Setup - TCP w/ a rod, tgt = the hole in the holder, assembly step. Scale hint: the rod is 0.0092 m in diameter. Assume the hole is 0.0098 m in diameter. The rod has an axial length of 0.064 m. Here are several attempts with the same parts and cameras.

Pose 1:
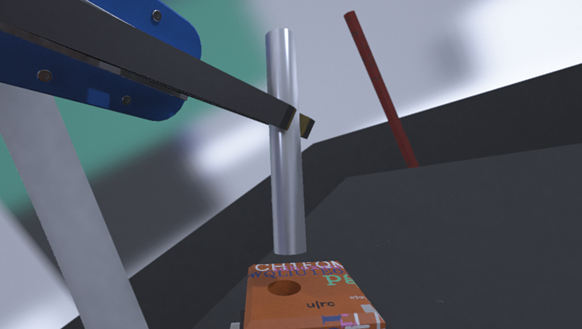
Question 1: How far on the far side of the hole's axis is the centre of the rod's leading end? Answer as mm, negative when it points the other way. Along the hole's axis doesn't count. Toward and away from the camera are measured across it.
-0.9

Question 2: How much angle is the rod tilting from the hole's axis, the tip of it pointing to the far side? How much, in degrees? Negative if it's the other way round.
-8

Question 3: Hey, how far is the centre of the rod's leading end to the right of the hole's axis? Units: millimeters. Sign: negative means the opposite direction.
+1.8
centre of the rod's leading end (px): (290, 251)

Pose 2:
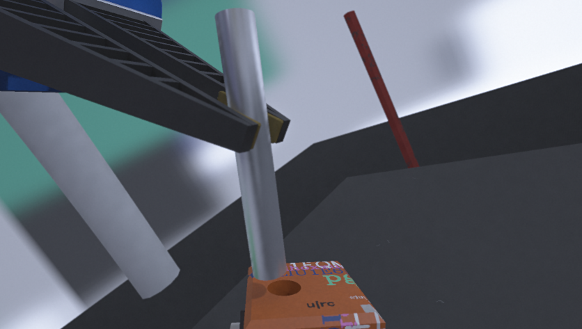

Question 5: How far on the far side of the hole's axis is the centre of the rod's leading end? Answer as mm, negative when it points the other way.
-5.1

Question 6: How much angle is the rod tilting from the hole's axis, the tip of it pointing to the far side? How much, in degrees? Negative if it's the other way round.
+7

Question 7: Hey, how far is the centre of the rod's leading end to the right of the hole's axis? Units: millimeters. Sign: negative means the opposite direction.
-4.0
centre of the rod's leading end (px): (269, 270)

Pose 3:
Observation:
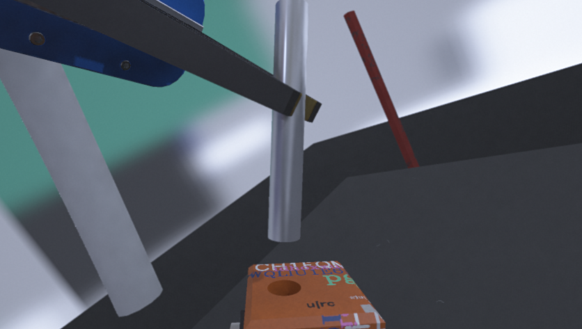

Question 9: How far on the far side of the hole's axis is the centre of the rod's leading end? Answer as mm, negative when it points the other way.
-0.2

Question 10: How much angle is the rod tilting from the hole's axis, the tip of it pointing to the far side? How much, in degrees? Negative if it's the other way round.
+1

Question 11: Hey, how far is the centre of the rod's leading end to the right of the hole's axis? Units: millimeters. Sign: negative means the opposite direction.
0.0
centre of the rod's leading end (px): (284, 237)

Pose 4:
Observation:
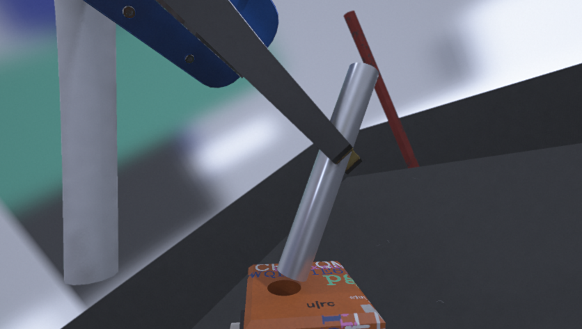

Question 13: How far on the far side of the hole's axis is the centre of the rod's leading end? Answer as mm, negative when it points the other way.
+0.4

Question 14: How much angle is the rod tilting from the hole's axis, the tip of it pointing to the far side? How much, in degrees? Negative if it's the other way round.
-6

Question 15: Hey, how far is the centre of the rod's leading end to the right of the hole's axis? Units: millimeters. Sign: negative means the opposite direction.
+2.2
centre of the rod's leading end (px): (291, 273)

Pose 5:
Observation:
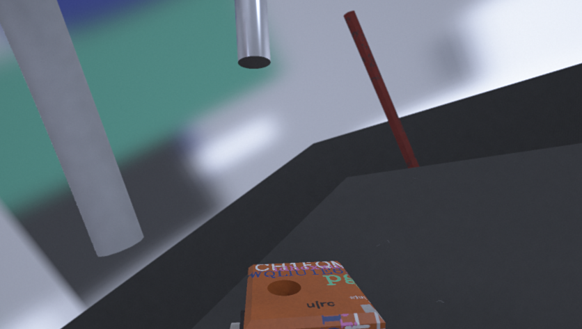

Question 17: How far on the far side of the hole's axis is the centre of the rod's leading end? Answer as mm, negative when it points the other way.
+1.0

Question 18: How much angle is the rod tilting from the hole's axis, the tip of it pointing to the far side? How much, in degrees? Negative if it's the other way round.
-4

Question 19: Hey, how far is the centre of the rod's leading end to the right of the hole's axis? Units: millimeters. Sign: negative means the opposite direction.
-8.0
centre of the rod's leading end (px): (254, 62)

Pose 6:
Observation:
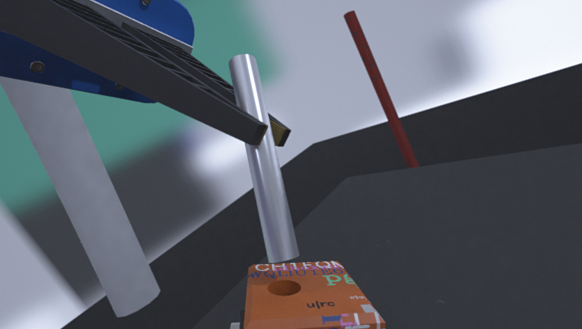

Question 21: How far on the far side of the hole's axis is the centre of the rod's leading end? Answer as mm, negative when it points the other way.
+1.4

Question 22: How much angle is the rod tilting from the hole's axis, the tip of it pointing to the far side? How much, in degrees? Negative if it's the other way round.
-13

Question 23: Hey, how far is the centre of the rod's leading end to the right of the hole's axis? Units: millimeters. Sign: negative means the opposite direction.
0.0
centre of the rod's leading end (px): (284, 258)

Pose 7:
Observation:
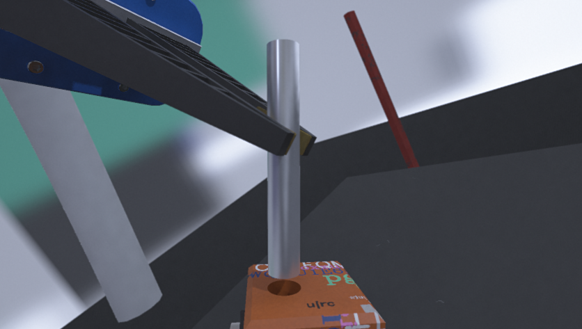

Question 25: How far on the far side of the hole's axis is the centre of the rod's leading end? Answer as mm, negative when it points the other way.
0.0

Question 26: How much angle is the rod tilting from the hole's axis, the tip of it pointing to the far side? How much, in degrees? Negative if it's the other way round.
0

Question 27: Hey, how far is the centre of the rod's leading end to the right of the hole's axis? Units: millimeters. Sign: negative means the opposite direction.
0.0
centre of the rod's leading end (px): (284, 272)

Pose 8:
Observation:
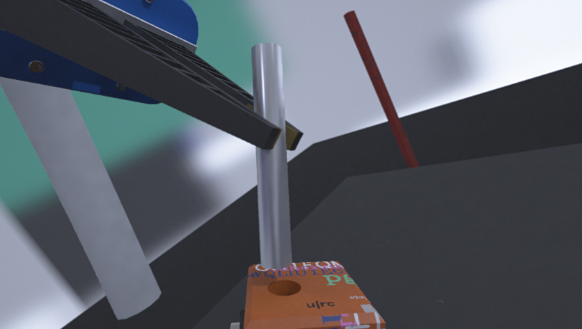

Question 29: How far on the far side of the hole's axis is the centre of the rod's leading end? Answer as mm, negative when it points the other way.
+2.6

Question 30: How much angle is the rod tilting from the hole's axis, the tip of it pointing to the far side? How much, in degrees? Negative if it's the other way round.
-3

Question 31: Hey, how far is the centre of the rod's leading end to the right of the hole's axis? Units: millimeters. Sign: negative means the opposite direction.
-2.2
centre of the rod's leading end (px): (276, 263)
